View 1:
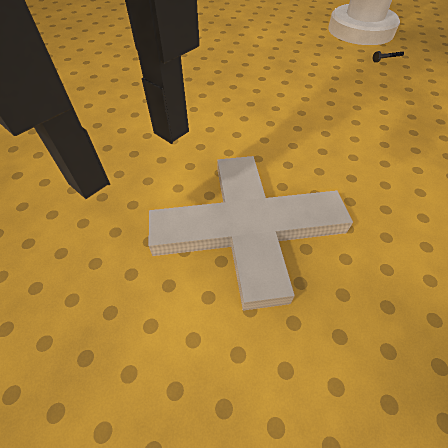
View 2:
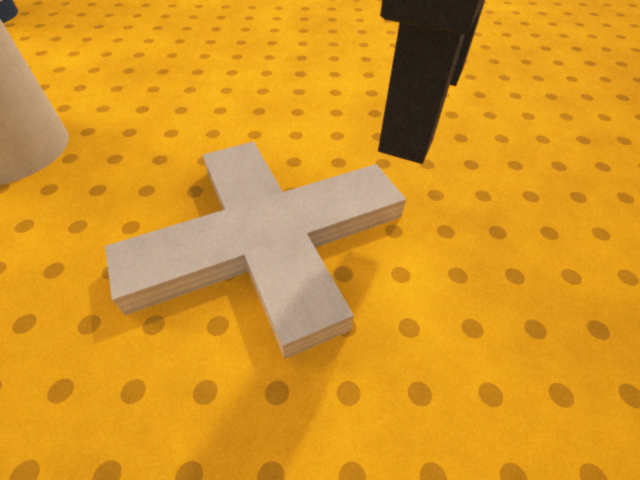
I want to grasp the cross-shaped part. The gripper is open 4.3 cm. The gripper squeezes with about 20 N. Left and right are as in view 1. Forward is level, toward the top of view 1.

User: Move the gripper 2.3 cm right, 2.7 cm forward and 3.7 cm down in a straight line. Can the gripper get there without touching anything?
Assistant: Yes
